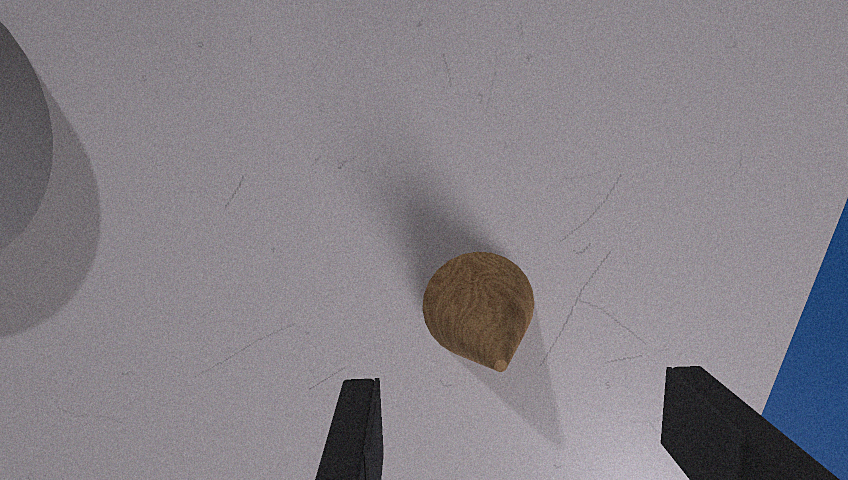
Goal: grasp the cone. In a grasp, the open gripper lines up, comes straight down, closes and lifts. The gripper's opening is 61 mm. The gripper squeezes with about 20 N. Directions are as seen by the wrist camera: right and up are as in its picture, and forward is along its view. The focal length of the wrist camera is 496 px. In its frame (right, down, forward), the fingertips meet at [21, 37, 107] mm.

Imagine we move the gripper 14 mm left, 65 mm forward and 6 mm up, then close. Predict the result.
It's held firmly, and lifts cleanly.
